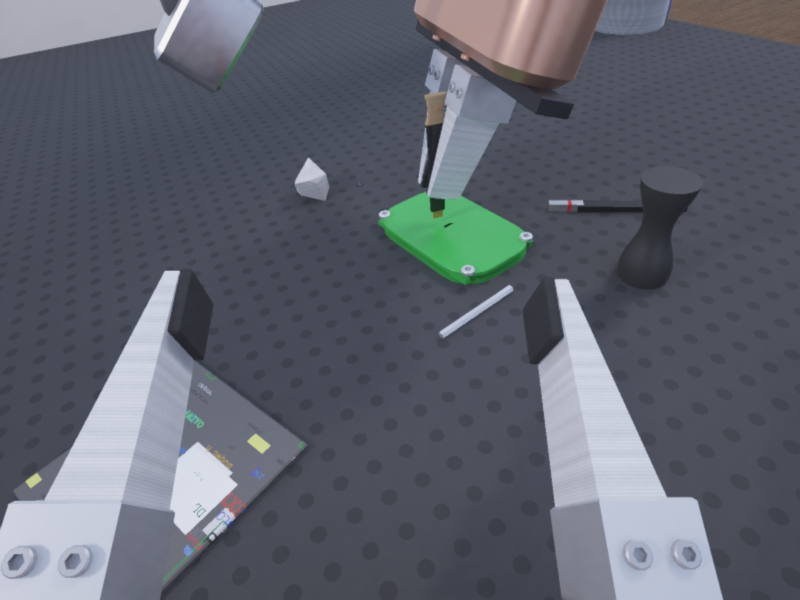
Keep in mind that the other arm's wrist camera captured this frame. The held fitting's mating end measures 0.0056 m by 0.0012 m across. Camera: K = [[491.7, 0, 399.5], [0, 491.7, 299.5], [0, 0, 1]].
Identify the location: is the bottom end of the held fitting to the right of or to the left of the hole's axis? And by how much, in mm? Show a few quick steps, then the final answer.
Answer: Tip at (437, 217), hole at (448, 225)
Gap along the axis ≈ 3.2 mm
Pushed straight in, it lands at (437, 222)
Its miss has a component of 10.2 px to the left
Scale that way ≈ 1.85 px/mm
Offset = 10.2 / 1.85 = 5.5 mm
So: 5.5 mm left

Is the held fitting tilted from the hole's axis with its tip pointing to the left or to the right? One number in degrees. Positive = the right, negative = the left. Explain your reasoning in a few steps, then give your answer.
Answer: Tip at (437, 217)
50 mm back along its center line: (435, 127)
If it were straight, that would be at (433, 126)
The difference has a component of 2.0 px to the right
At about 2.13 px/mm, that's 2.0 / 2.13 = 0.9 mm
Its top leans asin(0.9 / 50) = 1° that way, so its tip points to the left
So: -1

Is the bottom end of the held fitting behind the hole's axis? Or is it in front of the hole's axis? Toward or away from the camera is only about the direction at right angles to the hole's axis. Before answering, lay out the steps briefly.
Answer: Tip at (437, 217), hole at (448, 225)
Gap along the axis ≈ 3.2 mm
Pushed straight in, it lands at (437, 222)
Its miss has a component of 3.4 px away from the viewer
Scale that way ≈ 1.02 px/mm
Offset = 3.4 / 1.02 = 3.3 mm
So: behind

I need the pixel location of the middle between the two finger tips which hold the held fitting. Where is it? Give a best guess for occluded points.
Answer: (437, 192)

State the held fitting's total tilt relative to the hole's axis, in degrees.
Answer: 2
